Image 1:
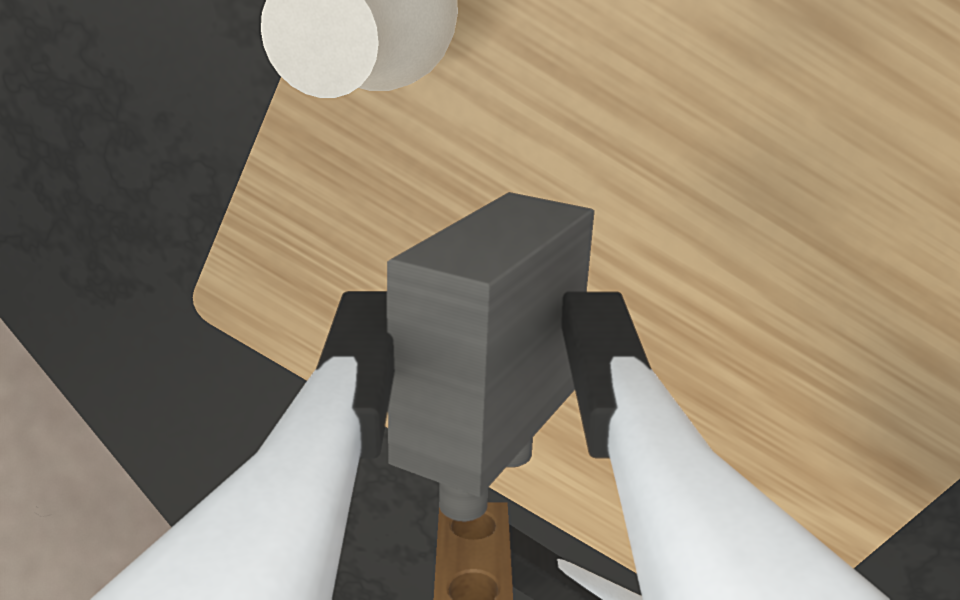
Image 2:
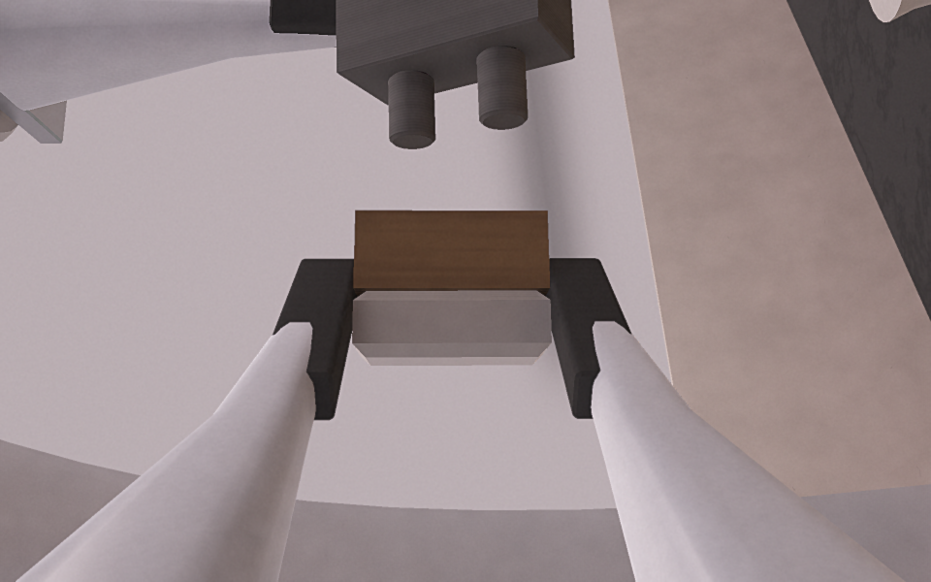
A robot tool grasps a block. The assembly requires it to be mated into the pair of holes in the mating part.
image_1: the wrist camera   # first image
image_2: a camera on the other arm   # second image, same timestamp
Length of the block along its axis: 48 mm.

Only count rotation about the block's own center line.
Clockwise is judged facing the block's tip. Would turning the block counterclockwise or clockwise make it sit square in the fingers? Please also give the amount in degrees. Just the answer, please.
29° clockwise
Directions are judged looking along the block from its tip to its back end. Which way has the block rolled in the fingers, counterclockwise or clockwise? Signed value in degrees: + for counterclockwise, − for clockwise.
29
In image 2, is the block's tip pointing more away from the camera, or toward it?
Toward
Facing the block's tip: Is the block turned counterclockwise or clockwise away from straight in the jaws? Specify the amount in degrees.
29° counterclockwise
